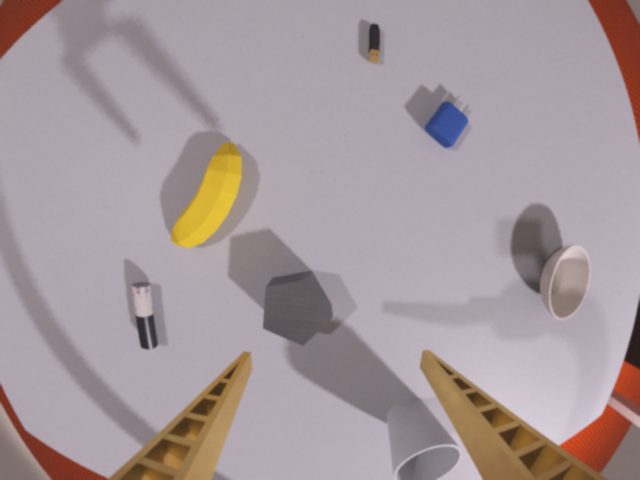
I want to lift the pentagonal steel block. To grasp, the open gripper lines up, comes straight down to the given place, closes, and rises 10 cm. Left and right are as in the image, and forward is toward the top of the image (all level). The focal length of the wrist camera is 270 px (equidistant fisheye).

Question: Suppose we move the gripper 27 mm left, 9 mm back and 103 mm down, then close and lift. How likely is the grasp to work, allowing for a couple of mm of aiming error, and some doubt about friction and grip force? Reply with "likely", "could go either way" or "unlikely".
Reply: likely

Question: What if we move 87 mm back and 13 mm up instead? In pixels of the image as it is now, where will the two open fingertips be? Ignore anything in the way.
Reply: (265, 479) and (402, 476)

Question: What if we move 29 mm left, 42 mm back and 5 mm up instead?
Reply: (209, 420) and (362, 429)

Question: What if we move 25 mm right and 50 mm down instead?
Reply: (306, 323) and (429, 319)

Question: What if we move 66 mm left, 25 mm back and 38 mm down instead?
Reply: (178, 353) and (296, 365)

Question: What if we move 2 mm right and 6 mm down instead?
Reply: (257, 355) and (420, 353)

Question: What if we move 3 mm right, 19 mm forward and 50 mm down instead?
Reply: (272, 295) and (402, 295)

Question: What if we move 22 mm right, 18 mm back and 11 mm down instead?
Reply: (299, 379) and (445, 370)
